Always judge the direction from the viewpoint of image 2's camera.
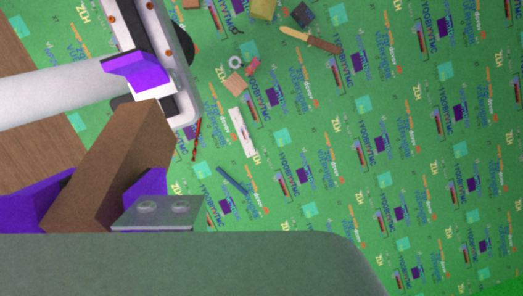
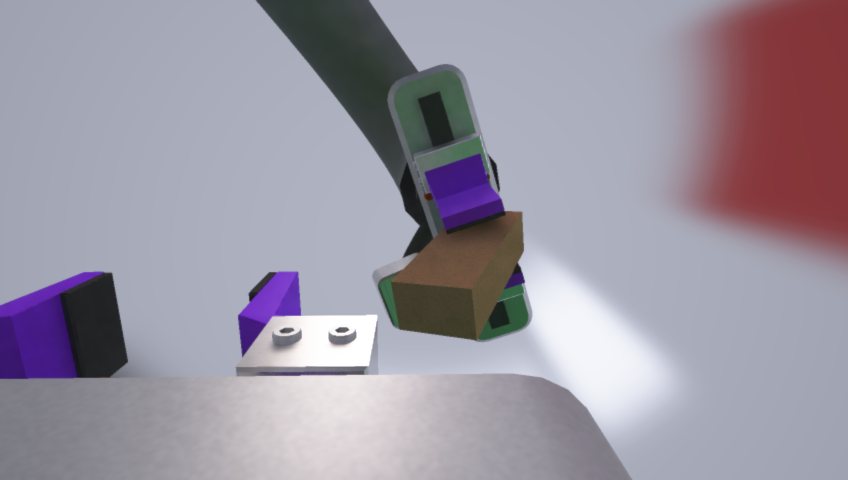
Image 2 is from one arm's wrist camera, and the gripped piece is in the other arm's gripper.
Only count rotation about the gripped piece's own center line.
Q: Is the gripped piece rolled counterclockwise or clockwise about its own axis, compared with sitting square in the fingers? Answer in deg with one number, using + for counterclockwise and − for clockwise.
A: -12

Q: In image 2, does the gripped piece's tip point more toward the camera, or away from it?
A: Toward
